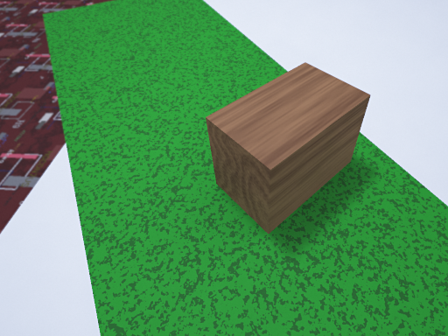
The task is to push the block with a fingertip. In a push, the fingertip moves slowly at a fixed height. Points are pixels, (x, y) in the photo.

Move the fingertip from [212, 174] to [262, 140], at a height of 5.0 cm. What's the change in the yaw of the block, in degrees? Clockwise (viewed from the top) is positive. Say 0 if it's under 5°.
0
